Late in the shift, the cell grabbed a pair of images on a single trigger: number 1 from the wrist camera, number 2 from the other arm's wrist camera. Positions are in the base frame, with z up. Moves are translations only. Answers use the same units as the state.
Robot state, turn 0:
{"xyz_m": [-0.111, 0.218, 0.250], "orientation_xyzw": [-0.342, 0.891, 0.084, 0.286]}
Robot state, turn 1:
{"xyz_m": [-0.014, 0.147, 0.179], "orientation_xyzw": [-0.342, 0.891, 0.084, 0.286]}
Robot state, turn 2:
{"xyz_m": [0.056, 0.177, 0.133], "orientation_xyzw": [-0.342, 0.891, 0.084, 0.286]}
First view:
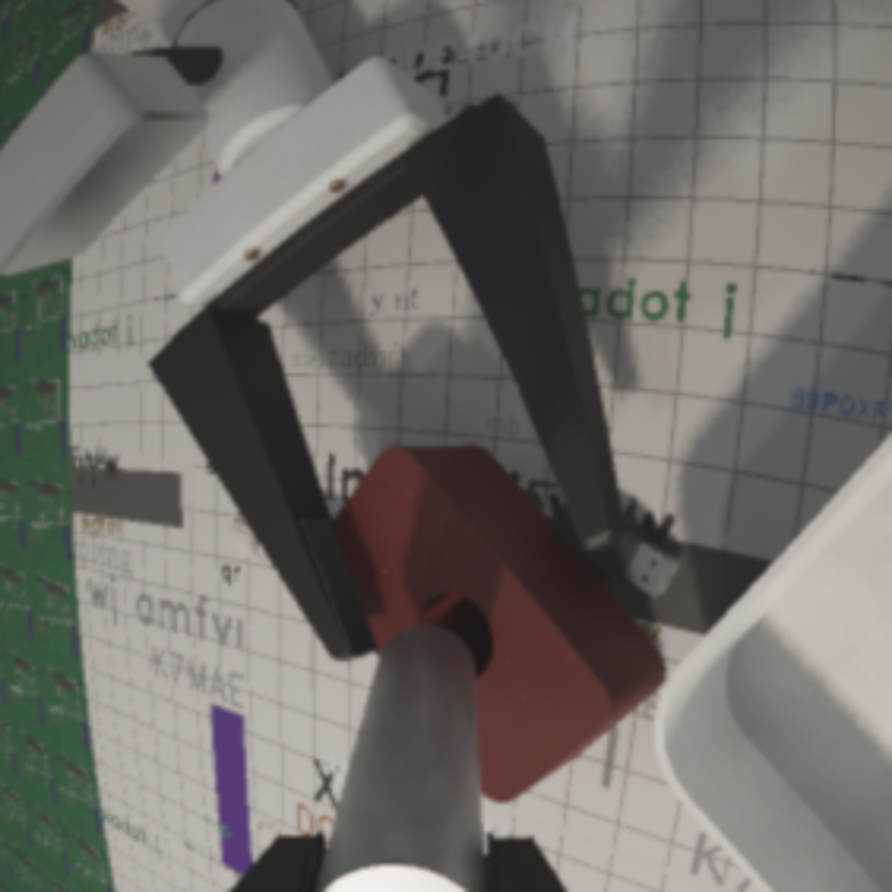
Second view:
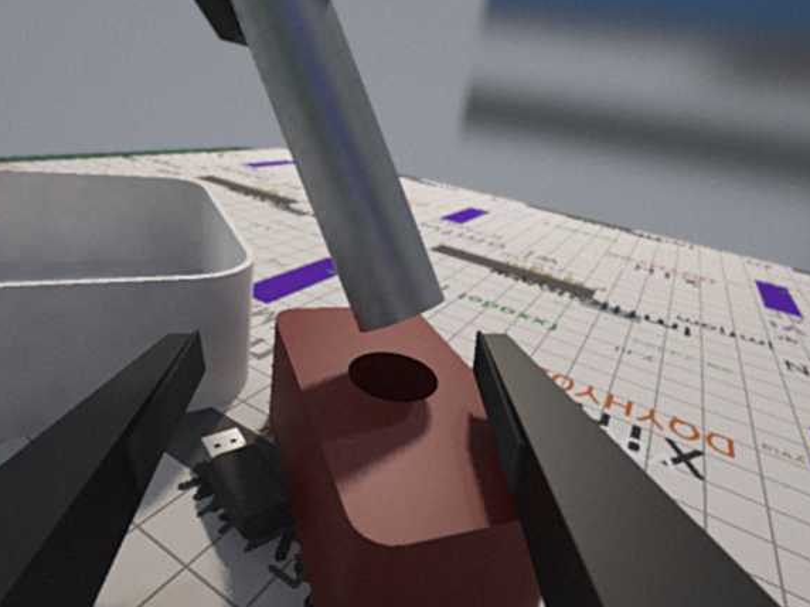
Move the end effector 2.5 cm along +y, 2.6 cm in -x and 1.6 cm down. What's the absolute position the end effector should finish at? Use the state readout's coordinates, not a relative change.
[0.030, 0.202, 0.117]
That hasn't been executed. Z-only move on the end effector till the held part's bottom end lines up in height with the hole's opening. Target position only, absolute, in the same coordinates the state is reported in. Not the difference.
[0.056, 0.177, 0.116]
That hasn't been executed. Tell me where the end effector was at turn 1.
[-0.014, 0.147, 0.179]
